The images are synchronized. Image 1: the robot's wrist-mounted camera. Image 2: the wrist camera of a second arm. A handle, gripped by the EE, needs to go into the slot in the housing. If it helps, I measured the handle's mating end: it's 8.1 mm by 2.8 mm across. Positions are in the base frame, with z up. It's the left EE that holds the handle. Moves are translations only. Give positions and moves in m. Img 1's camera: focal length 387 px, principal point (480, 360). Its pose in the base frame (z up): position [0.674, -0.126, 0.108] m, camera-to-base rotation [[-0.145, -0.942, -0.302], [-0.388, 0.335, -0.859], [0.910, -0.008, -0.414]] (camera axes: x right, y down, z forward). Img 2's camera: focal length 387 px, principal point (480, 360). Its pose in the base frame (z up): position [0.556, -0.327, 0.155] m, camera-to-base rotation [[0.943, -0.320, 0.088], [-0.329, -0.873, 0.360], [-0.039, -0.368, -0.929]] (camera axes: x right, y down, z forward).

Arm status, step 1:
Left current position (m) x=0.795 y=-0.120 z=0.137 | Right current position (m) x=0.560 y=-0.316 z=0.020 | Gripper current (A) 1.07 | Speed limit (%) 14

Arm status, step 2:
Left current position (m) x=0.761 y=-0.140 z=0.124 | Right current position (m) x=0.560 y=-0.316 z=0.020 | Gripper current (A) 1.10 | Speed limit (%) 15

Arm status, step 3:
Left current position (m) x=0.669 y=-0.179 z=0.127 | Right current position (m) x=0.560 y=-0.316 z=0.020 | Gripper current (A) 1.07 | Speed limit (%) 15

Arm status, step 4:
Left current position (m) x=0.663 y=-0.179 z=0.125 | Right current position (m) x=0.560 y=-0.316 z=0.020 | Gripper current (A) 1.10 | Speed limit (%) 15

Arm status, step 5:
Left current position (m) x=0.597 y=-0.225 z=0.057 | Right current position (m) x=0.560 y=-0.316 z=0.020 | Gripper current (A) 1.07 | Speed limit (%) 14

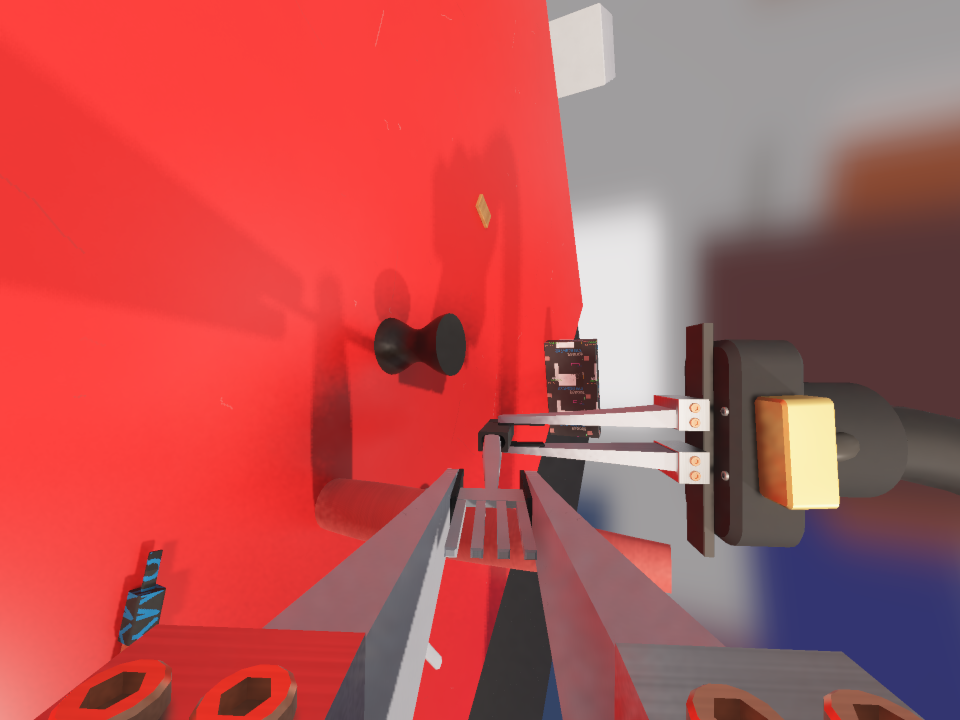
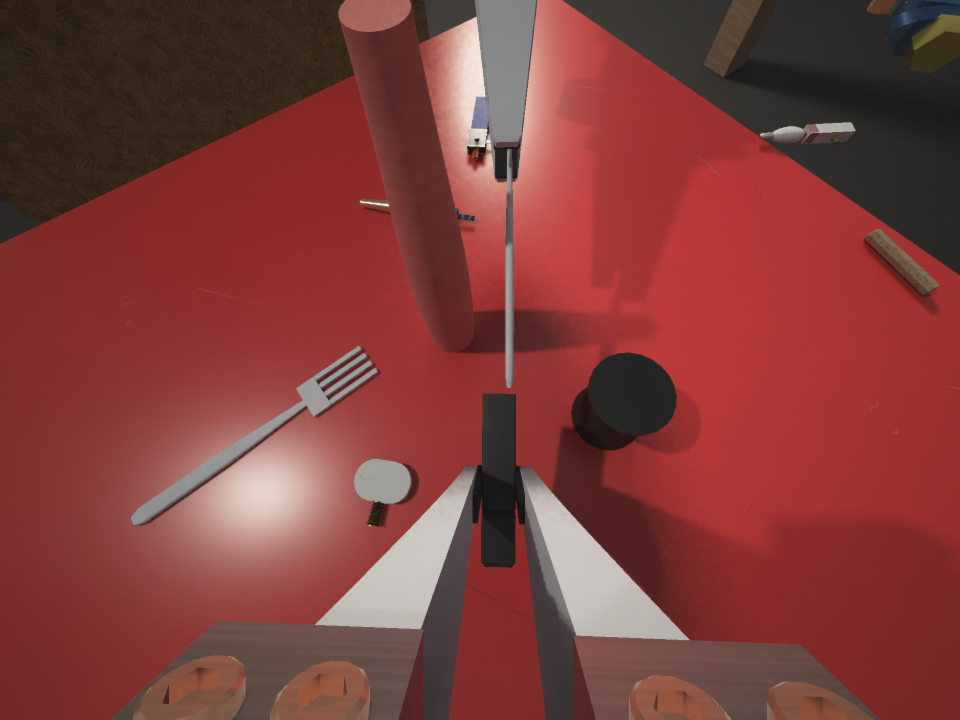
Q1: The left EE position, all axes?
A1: x=0.597 y=-0.225 z=0.057

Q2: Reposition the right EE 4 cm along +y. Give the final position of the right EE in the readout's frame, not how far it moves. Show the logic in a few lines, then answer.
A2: Now at x=0.560 y=-0.316 z=0.020
Move by x=0.000 y=0.040 z=0.000
x: 0.560 + 0.000 = 0.560
y: -0.316 + 0.040 = -0.276
z: 0.020 + 0.000 = 0.020
So: x=0.560 y=-0.276 z=0.020

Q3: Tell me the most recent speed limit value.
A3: 14%
